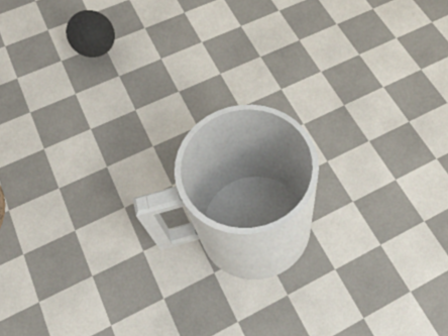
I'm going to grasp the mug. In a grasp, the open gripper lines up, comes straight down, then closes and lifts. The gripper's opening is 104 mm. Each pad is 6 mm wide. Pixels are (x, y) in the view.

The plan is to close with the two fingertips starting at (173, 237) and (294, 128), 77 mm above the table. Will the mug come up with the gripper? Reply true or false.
true
